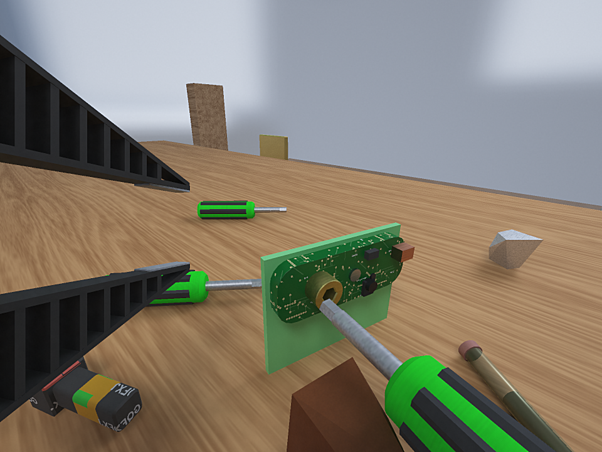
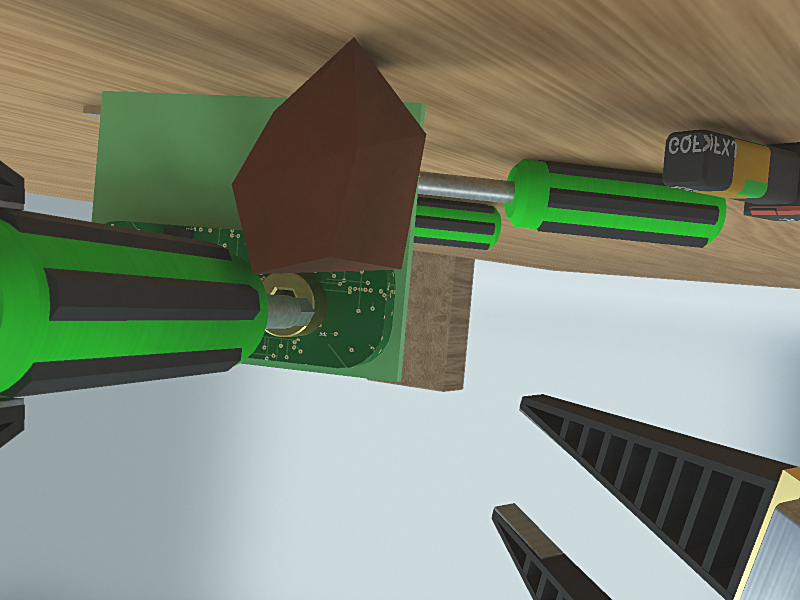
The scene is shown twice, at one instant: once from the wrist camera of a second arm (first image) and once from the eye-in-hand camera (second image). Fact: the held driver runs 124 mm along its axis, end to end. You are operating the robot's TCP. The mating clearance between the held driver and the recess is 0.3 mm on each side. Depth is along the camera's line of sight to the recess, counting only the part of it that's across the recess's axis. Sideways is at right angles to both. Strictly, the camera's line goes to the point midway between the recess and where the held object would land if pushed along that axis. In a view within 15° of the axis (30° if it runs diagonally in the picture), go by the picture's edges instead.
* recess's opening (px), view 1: (330, 295)
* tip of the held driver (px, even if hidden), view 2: (300, 312)
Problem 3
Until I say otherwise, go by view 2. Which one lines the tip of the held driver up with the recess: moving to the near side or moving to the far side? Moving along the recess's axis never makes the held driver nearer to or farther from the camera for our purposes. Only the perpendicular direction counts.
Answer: far side
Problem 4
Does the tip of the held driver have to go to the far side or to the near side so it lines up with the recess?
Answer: far side
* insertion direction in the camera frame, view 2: [0.26, 0.01, 0.96]
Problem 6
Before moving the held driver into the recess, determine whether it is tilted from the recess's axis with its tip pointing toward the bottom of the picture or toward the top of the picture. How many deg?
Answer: down, 1°
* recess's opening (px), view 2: (282, 304)
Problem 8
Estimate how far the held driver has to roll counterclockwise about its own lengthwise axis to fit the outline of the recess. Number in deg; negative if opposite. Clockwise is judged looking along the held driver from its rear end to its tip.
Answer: -5
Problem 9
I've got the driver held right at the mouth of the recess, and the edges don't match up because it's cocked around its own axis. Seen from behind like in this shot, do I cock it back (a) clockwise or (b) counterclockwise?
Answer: a
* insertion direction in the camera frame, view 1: [-0.52, -0.32, 0.79]
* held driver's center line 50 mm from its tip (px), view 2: (210, 310)
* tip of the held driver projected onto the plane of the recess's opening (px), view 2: (309, 311)
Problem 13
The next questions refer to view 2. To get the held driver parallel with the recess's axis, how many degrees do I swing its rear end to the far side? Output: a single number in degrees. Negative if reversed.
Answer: 0
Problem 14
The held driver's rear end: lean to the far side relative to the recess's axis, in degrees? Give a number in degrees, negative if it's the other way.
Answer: 0
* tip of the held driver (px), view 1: (325, 305)
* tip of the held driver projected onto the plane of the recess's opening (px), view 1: (317, 298)
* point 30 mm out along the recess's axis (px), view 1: (372, 332)
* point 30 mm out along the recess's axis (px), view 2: (232, 303)
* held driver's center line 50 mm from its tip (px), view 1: (413, 388)
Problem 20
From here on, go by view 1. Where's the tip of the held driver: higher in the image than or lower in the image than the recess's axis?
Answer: lower
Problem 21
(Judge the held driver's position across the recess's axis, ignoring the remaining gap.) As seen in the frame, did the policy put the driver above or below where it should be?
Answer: Below
